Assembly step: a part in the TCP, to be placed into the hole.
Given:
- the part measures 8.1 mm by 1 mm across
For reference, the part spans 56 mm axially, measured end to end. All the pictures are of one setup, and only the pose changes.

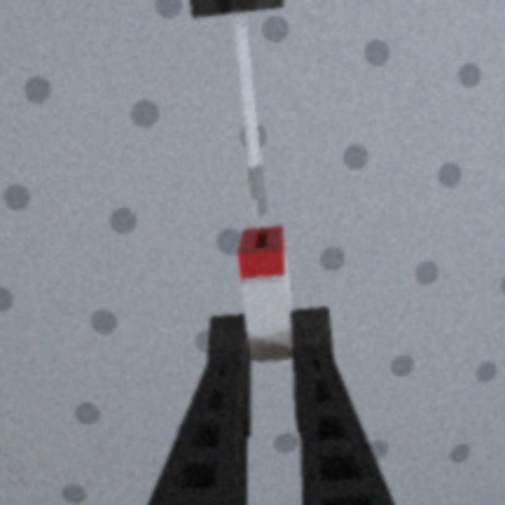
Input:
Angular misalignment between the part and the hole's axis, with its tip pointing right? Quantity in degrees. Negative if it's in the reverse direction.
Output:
0

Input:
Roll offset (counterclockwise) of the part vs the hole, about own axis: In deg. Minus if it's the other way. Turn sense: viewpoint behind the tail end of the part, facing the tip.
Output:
-10

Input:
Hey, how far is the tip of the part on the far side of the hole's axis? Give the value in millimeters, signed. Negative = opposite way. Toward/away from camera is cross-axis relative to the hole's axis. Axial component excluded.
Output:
2.0

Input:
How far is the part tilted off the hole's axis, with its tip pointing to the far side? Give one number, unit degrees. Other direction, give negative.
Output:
-9

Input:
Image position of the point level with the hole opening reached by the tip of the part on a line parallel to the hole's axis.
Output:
(263, 235)

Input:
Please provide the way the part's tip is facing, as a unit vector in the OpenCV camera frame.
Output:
[0.11, 0.99, -0.06]

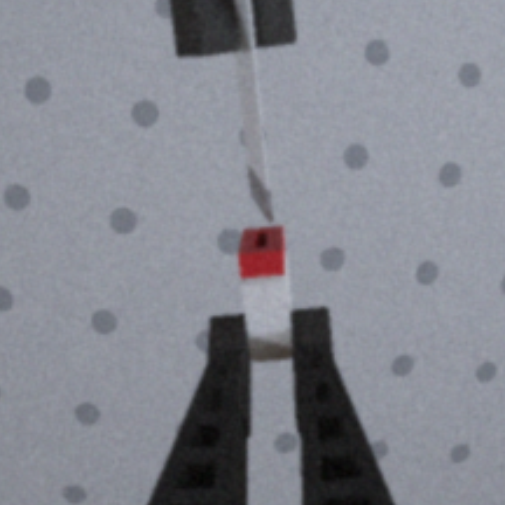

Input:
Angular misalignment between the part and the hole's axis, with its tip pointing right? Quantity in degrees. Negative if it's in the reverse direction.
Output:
0

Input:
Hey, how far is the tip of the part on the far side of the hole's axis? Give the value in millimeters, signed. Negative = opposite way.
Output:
4.9

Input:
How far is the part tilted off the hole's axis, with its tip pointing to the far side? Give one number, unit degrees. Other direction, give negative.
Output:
34

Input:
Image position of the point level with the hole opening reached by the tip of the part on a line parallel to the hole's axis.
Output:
(264, 231)

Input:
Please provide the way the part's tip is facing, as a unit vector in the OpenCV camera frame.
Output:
[0.10, 0.77, 0.63]

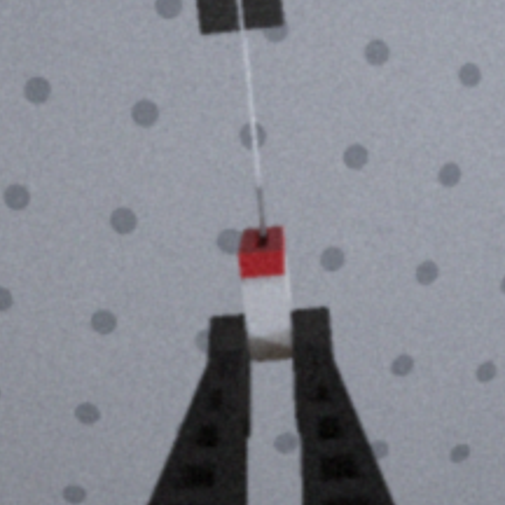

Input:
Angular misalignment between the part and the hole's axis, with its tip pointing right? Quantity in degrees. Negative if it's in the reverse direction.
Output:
-1

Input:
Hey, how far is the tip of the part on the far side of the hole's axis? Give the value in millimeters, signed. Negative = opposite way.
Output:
4.7

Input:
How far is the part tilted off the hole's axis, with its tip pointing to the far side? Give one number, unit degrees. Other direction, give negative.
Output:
-1

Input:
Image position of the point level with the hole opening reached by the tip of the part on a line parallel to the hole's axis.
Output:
(263, 231)

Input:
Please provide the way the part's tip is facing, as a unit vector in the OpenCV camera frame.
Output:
[0.10, 0.99, 0.07]

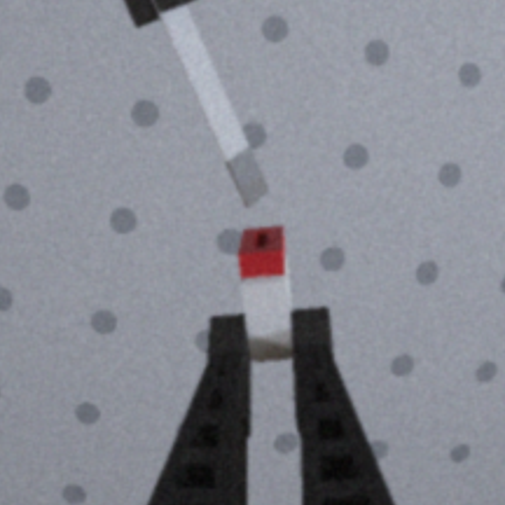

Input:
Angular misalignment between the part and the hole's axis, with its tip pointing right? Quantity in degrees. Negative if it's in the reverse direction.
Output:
17

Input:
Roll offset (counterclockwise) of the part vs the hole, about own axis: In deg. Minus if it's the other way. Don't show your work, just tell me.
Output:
-29

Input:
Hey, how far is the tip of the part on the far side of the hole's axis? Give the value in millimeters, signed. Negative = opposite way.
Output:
1.9

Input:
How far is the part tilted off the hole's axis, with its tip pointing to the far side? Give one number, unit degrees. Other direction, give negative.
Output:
-2

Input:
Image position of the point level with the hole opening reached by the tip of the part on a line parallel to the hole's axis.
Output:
(262, 236)

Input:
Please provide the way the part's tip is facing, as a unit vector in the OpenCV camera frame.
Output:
[0.41, 0.91, 0.04]

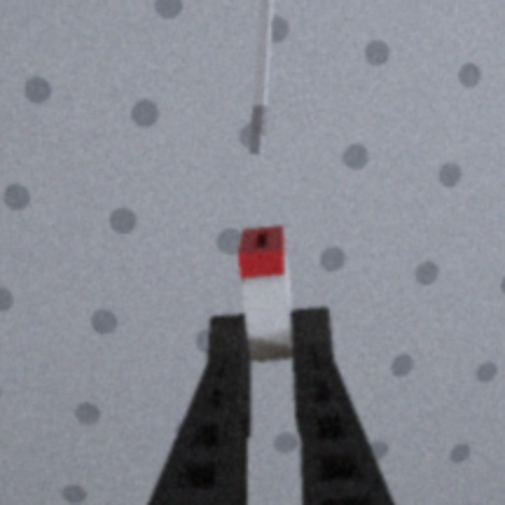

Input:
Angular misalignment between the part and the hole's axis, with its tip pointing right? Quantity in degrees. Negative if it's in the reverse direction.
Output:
-10

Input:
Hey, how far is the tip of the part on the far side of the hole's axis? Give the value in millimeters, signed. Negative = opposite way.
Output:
9.3

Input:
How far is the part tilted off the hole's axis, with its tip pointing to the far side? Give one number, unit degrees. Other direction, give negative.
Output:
-10

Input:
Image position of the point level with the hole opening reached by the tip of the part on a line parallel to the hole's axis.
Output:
(264, 224)

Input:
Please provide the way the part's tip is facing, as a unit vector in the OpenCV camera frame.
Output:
[-0.07, 0.99, -0.08]
